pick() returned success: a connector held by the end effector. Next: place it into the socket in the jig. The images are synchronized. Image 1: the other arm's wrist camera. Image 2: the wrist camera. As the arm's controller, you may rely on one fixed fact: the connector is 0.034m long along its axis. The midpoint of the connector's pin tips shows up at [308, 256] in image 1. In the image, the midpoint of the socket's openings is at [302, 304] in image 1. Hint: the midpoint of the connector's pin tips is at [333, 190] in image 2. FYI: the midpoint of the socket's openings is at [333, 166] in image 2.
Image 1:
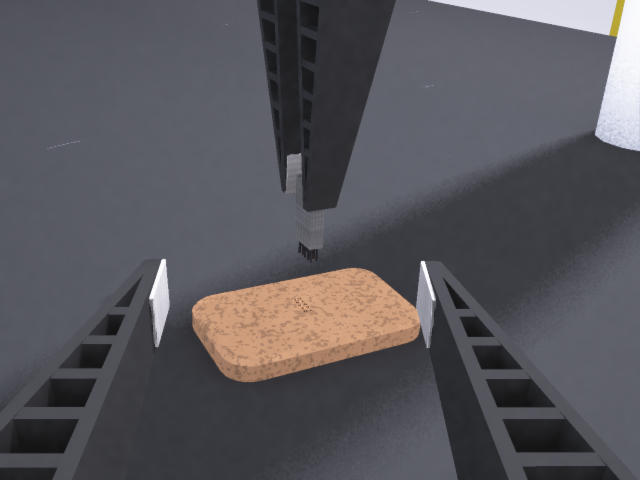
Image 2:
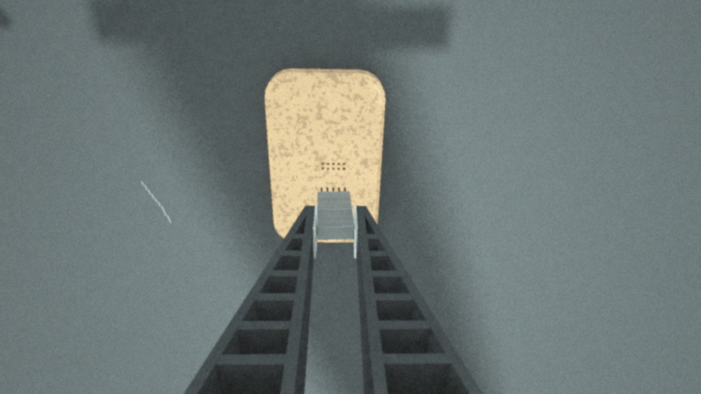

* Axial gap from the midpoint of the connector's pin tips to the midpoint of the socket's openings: 23 mm
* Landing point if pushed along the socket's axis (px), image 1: [305, 304]
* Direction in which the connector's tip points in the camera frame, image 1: [-0.04, 0.91, 0.41]
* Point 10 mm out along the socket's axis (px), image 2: [333, 175]

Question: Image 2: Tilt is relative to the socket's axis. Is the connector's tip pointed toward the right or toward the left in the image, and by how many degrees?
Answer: Toward the left, 2°
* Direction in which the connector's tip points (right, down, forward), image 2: [-0.07, -0.48, 0.87]
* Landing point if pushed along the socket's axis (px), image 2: [333, 168]

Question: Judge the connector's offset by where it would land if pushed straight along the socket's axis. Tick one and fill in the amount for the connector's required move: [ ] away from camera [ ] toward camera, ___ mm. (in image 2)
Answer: Toward camera, 1 mm

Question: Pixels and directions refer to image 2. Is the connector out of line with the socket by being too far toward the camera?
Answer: No
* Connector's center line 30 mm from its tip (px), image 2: [335, 227]
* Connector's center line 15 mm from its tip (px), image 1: [309, 223]

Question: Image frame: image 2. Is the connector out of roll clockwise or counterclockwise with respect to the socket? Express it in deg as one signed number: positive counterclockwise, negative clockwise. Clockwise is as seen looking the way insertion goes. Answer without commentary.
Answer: 0
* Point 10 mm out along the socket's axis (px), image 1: [303, 284]
